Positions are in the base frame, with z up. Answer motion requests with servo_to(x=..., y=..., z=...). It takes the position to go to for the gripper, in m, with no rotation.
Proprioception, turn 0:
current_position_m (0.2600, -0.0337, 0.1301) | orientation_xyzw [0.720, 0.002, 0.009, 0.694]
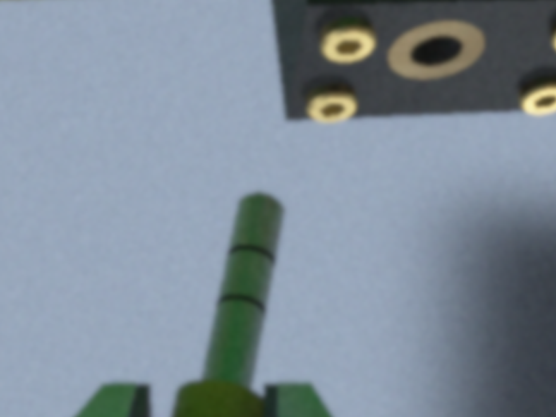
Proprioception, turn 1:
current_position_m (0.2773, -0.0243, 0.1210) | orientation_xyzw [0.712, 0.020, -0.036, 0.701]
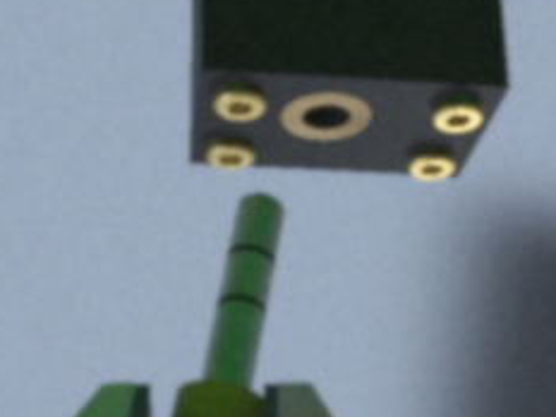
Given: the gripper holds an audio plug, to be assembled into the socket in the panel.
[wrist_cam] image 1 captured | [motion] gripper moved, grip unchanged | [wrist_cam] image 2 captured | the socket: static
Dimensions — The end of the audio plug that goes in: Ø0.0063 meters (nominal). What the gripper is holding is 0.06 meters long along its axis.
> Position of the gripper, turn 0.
(0.2600, -0.0337, 0.1301)
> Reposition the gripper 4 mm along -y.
servo_to(x=0.2773, y=-0.0283, z=0.1210)
